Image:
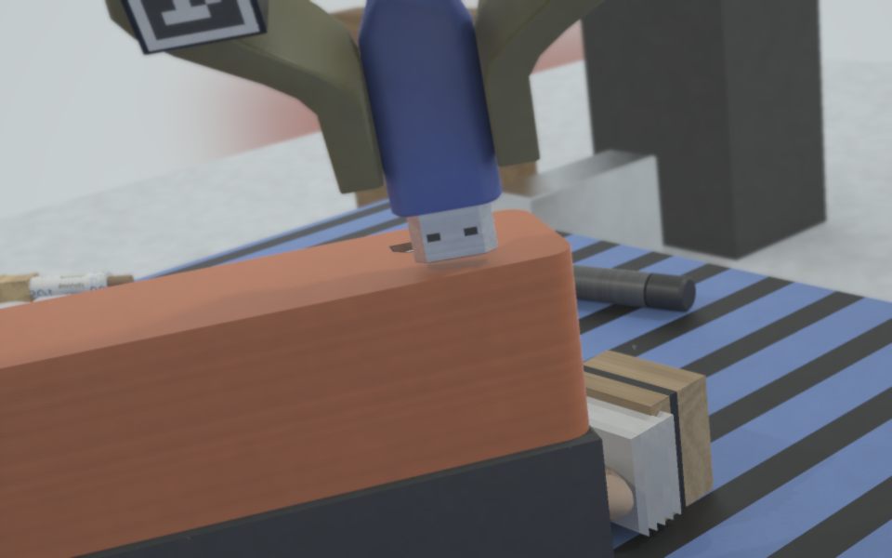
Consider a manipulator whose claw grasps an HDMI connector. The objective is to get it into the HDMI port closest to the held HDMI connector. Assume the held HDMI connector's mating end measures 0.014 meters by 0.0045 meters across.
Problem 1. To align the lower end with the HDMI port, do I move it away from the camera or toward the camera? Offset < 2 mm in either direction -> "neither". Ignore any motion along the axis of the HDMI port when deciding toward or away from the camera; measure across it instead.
Away
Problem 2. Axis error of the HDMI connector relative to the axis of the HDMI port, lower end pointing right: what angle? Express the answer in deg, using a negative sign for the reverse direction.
3
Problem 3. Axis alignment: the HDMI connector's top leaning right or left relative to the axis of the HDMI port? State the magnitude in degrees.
Left, 3°
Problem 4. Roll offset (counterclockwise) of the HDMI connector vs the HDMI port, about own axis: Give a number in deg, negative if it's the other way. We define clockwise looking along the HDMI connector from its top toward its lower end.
-14
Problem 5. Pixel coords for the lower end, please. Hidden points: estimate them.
(456, 254)
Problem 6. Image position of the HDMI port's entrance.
(434, 242)
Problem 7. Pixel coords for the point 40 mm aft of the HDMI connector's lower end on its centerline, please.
(412, 13)
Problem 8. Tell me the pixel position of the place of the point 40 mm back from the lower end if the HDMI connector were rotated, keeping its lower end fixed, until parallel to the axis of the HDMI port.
(423, 11)
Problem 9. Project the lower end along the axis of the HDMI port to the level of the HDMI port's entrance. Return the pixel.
(458, 264)
